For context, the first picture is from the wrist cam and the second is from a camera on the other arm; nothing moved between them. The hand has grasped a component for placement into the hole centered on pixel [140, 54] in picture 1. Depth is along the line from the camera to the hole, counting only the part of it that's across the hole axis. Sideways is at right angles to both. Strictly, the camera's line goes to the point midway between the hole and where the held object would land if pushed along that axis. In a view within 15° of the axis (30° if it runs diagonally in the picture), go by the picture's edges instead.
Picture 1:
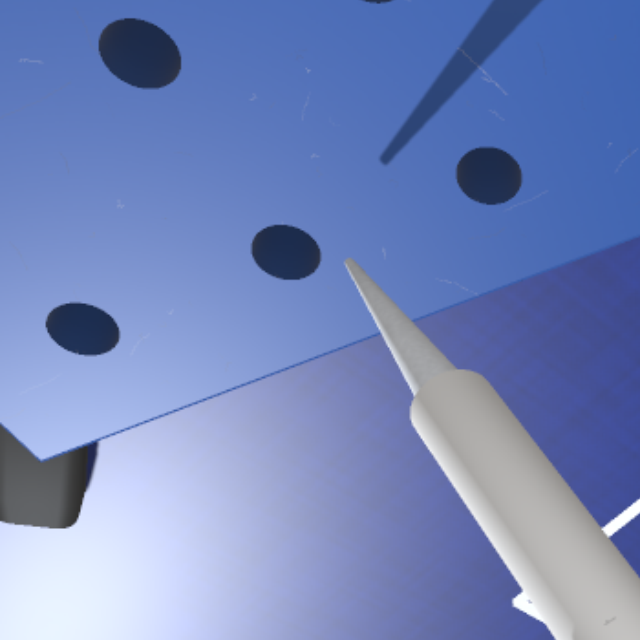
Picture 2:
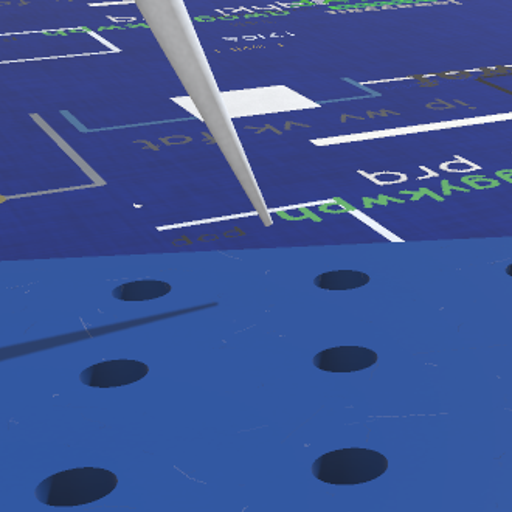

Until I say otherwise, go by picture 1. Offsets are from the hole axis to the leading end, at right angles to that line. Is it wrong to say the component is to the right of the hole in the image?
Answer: No
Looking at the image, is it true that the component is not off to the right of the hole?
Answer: No
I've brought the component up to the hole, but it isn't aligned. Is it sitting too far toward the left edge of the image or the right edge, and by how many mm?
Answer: The right edge, 28.2 mm
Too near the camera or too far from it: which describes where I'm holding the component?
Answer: Too far from it.
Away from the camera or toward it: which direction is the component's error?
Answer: Away from the camera.
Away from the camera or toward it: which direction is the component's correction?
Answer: Toward the camera.
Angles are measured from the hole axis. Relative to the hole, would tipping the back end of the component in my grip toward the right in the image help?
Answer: No
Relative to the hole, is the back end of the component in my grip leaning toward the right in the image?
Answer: Yes
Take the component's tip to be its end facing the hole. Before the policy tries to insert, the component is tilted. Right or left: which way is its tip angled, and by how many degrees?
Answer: Left, 19 degrees
